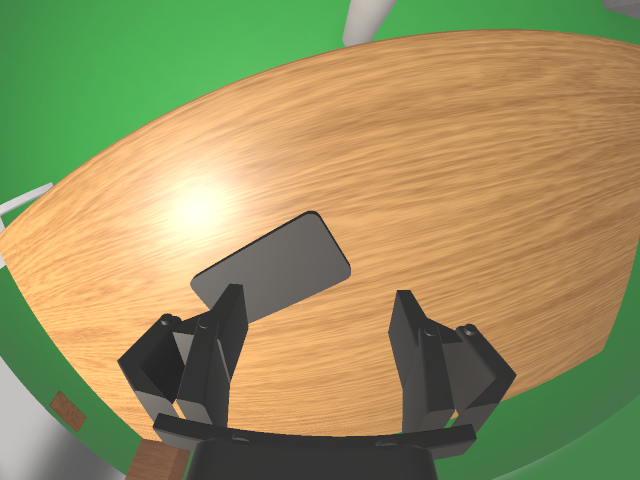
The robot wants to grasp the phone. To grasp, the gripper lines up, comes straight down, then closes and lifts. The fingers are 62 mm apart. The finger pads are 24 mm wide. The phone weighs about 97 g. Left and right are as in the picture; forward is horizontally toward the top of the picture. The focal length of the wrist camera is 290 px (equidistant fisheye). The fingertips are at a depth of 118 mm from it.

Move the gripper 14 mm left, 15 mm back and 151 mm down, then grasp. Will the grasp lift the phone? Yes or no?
No

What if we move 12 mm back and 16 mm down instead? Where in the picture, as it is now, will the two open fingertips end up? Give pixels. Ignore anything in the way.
(256, 307) and (382, 311)

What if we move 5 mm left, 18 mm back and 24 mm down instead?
(251, 307) and (370, 312)

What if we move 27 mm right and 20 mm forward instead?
(309, 268) and (461, 271)

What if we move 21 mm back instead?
(252, 343) and (385, 348)
